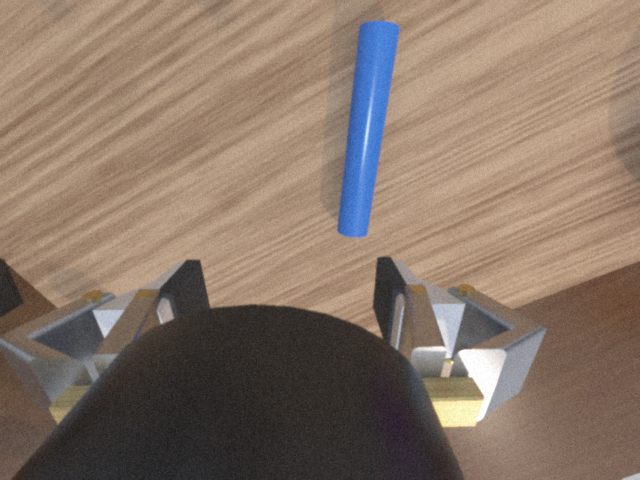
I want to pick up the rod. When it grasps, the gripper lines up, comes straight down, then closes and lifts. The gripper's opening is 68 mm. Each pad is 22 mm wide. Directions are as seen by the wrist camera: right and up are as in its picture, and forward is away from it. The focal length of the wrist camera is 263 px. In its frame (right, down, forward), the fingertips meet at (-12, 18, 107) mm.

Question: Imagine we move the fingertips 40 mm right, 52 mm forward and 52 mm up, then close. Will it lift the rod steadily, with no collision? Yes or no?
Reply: No

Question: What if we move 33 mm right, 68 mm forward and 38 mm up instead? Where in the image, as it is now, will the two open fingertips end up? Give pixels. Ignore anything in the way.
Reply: (301, 210) and (403, 209)

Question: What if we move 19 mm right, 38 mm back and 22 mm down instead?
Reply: (216, 395) and (476, 389)

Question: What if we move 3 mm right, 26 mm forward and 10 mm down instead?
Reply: (234, 296) and (369, 293)

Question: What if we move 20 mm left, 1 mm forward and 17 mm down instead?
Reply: (158, 327) and (326, 324)

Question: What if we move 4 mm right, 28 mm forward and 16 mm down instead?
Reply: (237, 307) and (370, 304)

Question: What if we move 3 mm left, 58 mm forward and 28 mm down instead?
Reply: (241, 315) and (350, 313)

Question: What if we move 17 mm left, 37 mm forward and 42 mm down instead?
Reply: (204, 350) and (329, 348)
